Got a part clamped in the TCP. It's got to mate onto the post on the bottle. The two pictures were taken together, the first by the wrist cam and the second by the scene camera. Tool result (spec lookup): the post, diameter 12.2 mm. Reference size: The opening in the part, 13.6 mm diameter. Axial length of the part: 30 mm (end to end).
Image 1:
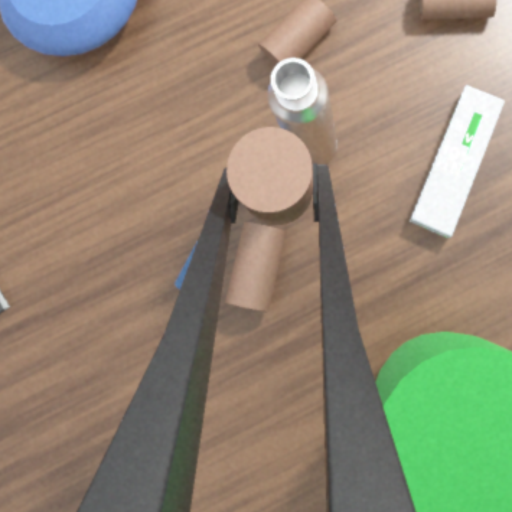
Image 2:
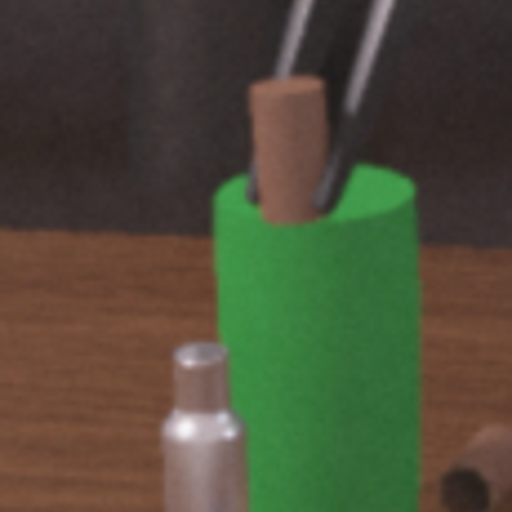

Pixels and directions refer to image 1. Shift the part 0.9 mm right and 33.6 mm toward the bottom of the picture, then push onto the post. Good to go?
Not yet. That move goes the wrong way. Tilt the part's upper end 3 degrees left, pivoting on its bottom. Move the part 0.9 mm right and 33.6 mm toward the top of the picture. Then guide it straight on.
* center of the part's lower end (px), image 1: (277, 189)
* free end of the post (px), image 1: (292, 78)
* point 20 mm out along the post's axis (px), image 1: (285, 56)
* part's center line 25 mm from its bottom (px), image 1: (271, 172)
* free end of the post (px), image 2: (201, 352)
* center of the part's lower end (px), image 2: (297, 215)
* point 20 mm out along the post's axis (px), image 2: (197, 264)
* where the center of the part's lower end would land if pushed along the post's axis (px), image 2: (301, 311)
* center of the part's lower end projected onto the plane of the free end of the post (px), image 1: (287, 200)
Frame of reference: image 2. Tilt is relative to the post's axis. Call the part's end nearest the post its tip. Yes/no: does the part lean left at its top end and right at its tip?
yes
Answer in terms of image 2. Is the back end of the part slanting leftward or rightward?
It slants leftward.
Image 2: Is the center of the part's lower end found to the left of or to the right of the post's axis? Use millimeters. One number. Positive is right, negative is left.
23.0
